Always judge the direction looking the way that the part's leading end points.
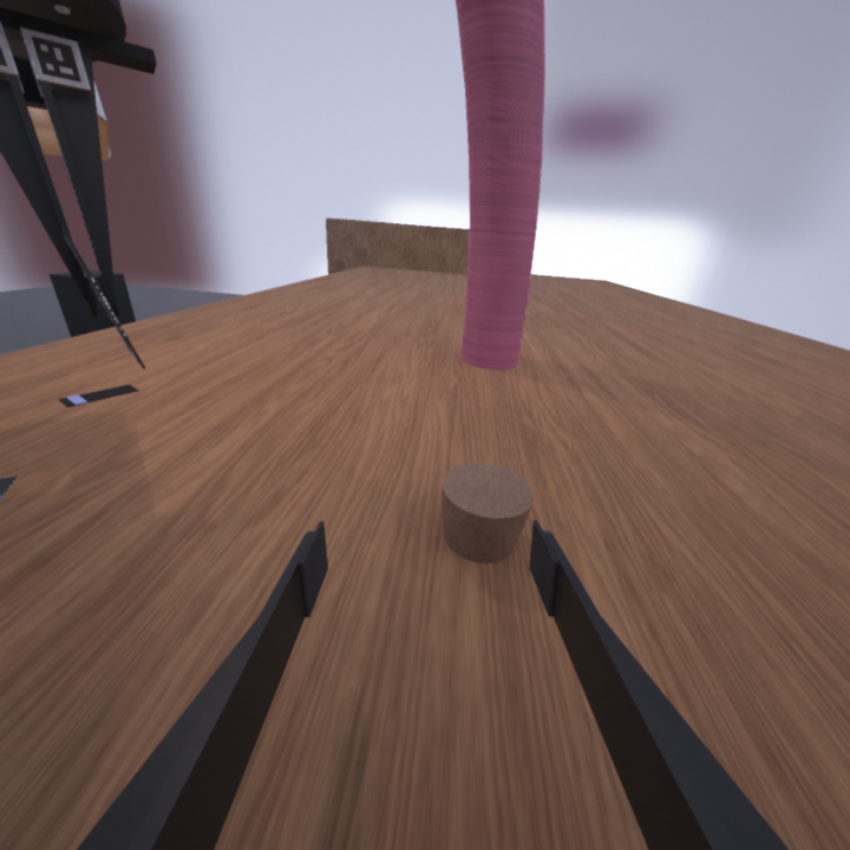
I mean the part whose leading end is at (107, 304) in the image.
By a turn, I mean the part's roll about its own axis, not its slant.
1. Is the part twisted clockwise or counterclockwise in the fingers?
clockwise
